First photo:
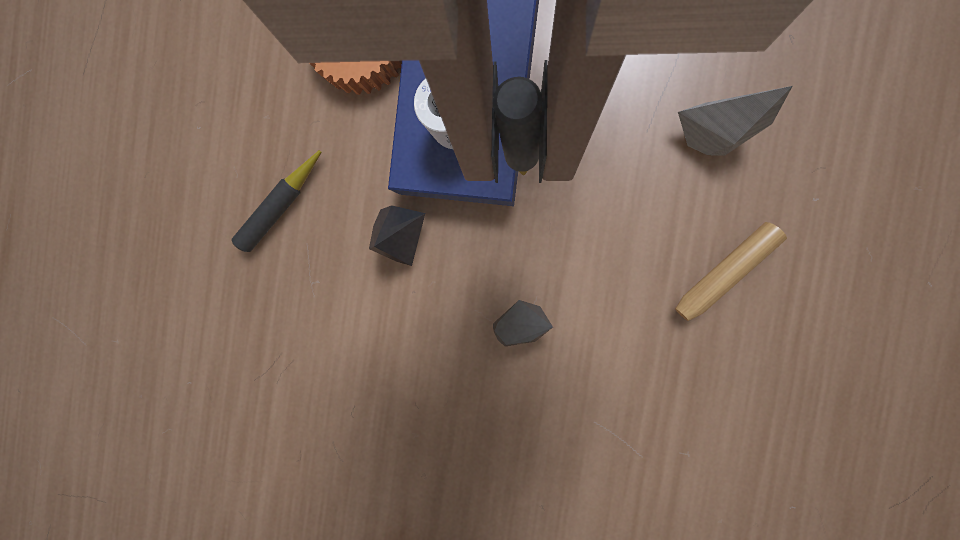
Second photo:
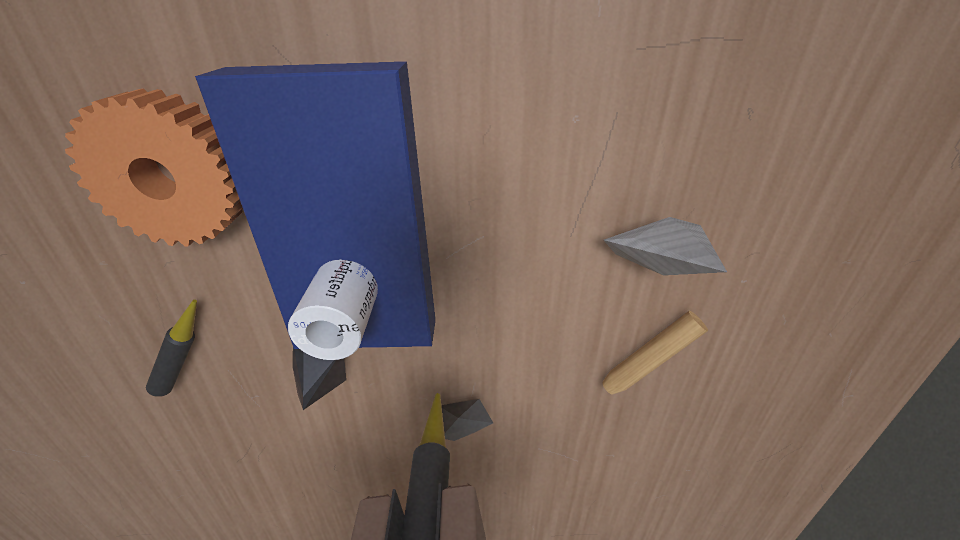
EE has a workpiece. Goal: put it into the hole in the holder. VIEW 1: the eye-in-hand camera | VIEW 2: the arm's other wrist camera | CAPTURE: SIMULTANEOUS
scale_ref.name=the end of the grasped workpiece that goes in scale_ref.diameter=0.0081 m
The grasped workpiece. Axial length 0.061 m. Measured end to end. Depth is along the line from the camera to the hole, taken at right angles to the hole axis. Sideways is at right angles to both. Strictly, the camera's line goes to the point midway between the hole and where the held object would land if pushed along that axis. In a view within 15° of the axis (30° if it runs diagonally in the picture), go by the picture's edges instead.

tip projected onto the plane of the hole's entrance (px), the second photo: (438, 386)
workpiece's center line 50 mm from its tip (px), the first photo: (518, 119)
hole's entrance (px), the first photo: (442, 101)
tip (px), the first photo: (523, 172)
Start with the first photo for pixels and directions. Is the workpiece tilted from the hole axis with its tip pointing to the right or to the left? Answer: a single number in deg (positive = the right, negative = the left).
-2.0
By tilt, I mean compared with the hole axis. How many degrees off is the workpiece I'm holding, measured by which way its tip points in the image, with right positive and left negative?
-2.0°
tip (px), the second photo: (437, 394)
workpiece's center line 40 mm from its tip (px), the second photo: (425, 521)
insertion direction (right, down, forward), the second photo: [0.00, -0.55, 0.84]
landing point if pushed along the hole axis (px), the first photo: (523, 174)
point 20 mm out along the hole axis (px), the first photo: (428, 78)
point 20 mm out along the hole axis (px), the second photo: (300, 386)
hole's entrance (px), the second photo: (324, 334)
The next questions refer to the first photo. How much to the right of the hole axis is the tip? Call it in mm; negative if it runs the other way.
+15.0
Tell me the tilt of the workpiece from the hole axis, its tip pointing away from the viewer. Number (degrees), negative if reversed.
-1.9
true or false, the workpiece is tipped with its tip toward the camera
true
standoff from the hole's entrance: 3.4 mm
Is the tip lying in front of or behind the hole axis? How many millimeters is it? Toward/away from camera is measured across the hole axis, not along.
in front, 37.1 mm
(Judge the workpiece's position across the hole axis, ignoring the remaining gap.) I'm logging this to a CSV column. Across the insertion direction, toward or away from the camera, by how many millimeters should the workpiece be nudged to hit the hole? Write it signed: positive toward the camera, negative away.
-37.1
